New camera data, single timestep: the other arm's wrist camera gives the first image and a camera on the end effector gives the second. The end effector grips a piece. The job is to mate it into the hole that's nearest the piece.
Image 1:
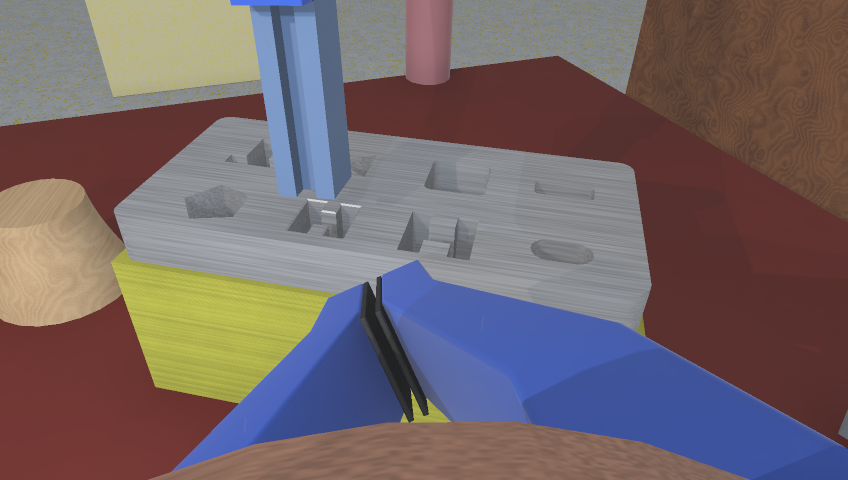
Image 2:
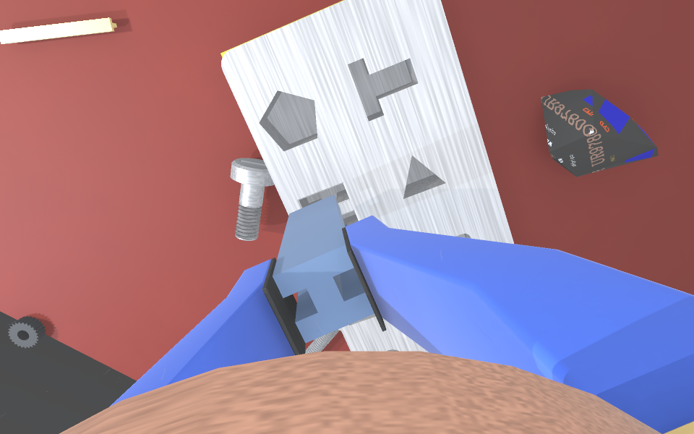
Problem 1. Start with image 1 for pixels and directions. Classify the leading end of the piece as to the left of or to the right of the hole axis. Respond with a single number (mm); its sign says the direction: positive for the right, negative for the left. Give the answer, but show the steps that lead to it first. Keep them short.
Tip at (316, 185), hole at (324, 217)
Gap along the axis ≈ 16.5 mm
Pushed straight in, it lands at (319, 221)
Its miss has a component of 4.9 px to the left
Scale that way ≈ 2.53 px/mm
Offset = 4.9 / 2.53 = 1.9 mm
Answer: -1.9
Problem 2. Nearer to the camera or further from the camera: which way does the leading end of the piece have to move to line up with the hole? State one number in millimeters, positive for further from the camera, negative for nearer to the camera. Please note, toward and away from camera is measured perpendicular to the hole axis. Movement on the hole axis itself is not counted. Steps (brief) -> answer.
Image 1: tip at (316, 185), hole at (324, 217)
Image 2: tip at (321, 225), hole at (329, 213)
Let g be the gap along the axis, d the offset away from image 1's camera, and s the offset to the right in image 1
s ≈ -1.9 mm
In image 1 it looks 12.4 mm out along the axis: 0.83 g + 0.55 d = 12.4
In image 2 it looks 5.8 mm out along the axis: 0.31 g - 0.74 d + 0.6 s = 5.8
Solving: g = 16.6 mm, d = -2.4 mm
Answer: 2.4
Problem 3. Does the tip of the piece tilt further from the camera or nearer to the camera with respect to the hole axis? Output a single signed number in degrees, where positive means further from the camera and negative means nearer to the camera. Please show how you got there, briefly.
If it were straight, the piece would be seen about 60° from end-on
It's seen about 67° from end-on
Its back end leans 67 - 60 = 7° further from the camera, so its tip points nearer to the camera
Answer: -7
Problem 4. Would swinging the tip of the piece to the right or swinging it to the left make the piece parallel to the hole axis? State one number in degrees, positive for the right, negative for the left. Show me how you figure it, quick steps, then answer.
Tip at (316, 185)
50 mm back along its center line: (300, 51)
If it were straight, that would be at (304, 56)
The difference has a component of 4.2 px to the left
At about 3.02 px/mm, that's 4.2 / 3.02 = 1.4 mm
Its back end leans asin(1.4 / 50) = 2° that way, so its tip points to the right
Answer: -2
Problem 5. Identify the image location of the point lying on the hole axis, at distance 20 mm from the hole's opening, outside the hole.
(320, 174)
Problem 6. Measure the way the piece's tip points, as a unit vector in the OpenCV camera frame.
[0.02, 0.87, 0.49]
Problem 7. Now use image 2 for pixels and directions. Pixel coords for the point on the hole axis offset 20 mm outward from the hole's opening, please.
(328, 227)
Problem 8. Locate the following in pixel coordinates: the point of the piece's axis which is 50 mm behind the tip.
(323, 259)
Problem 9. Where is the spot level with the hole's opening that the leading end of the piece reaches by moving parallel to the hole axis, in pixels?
(323, 214)
